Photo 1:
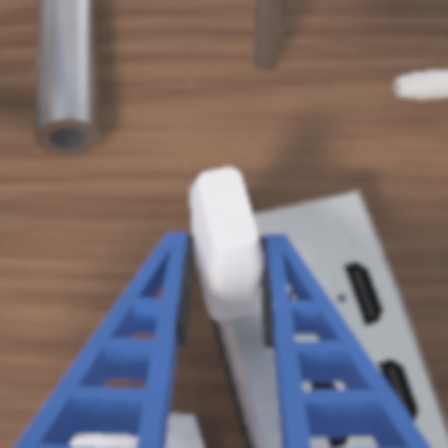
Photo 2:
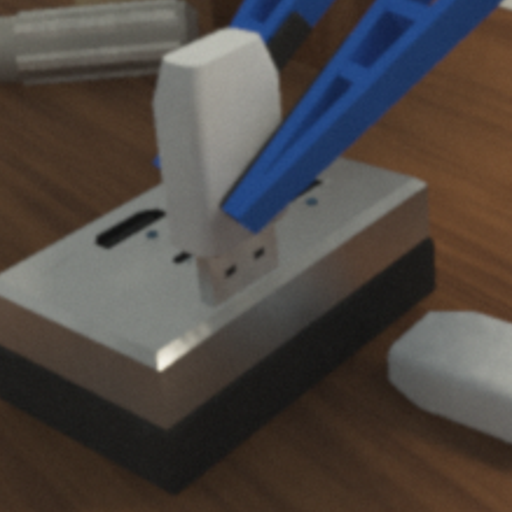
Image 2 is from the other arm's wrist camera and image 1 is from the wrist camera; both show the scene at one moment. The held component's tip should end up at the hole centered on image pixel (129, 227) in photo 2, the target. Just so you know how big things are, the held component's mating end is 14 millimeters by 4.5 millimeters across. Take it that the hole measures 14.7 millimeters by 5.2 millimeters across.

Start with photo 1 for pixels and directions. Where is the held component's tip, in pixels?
[223, 292]
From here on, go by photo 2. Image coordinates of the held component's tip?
[236, 283]
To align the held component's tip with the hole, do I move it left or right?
left
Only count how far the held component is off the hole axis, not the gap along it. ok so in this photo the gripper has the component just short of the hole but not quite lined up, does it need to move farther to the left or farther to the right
farther to the left
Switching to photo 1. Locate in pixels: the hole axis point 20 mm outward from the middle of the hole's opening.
[386, 253]
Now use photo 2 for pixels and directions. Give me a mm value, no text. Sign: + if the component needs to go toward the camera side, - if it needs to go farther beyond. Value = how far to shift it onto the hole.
-26.2
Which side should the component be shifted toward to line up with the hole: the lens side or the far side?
the far side
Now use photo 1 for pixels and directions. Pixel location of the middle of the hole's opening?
[365, 292]
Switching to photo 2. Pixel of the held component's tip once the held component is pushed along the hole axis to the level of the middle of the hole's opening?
[237, 299]
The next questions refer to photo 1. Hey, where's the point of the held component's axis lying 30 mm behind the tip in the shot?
[226, 227]
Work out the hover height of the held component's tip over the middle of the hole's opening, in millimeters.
2.7 mm
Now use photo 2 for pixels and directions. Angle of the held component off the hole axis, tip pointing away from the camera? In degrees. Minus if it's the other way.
0
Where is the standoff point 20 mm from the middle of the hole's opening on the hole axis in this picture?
[114, 116]
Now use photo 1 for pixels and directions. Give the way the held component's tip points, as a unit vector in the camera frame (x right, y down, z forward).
[-0.03, 0.49, 0.87]
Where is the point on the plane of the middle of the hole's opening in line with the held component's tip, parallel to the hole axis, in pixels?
[222, 296]
